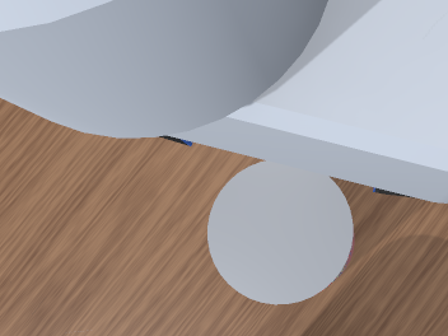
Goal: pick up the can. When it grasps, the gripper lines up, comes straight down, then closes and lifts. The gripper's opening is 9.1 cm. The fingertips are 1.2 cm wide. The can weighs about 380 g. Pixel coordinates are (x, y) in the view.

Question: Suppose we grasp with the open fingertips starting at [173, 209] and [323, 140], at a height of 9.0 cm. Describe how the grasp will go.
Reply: It slips out as the fingers close.
